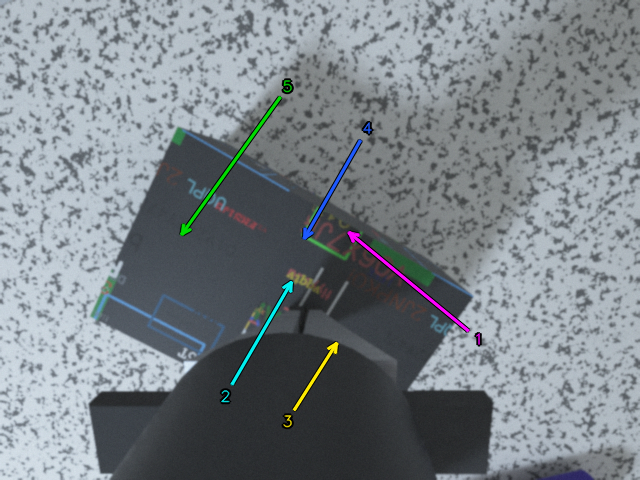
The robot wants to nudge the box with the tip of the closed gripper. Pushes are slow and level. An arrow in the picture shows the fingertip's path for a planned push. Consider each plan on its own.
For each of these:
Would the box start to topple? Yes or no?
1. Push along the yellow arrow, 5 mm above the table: No
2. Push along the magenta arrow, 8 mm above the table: No
